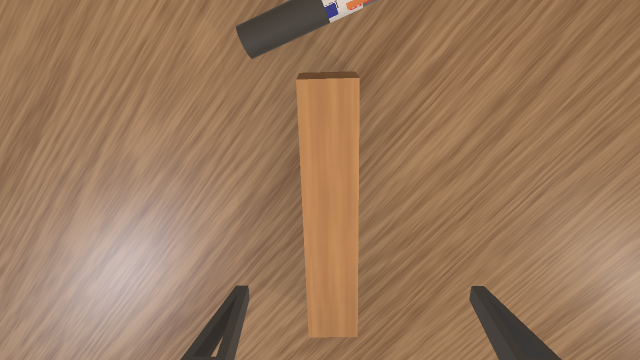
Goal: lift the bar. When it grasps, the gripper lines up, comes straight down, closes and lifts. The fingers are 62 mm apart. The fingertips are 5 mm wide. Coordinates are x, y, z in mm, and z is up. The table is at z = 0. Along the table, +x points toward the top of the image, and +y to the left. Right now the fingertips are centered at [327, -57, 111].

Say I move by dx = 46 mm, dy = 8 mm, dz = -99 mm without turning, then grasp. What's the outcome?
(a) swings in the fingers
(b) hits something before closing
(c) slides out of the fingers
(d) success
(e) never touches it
d

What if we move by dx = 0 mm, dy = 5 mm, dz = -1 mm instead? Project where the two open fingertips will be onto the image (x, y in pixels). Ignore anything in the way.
[230, 289] and [450, 290]

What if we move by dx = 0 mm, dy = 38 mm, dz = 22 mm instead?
[67, 351] and [337, 352]

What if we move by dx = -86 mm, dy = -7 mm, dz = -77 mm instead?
[297, 335] and [412, 335]

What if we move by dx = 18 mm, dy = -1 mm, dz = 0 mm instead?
[247, 235] and [482, 236]
